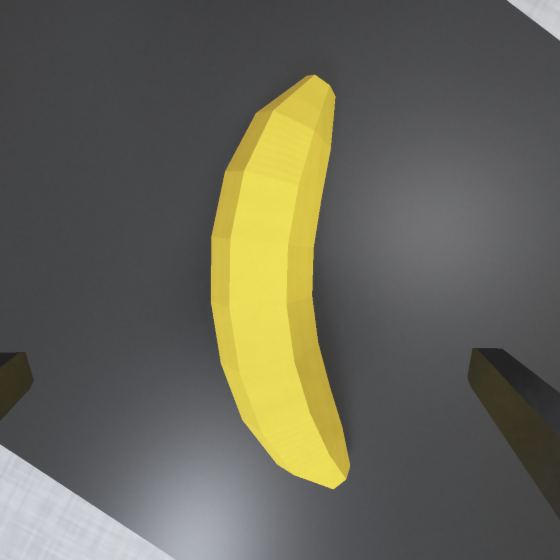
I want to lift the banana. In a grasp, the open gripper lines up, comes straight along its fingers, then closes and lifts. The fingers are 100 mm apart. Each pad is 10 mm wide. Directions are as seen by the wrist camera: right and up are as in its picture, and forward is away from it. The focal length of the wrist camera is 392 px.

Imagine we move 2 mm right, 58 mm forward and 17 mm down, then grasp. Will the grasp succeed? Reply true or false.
true

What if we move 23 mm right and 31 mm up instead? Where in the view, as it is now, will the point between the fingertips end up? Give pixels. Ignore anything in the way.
(350, 228)

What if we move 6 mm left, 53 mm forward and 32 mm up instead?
(243, 245)

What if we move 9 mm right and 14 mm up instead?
(287, 304)
